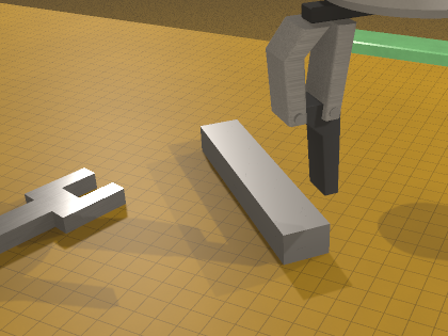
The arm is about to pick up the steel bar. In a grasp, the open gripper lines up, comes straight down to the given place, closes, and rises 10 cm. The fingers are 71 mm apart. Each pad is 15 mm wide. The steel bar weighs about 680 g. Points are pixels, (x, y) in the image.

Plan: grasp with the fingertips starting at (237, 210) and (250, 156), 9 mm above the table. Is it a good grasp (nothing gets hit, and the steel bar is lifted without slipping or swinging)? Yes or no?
No
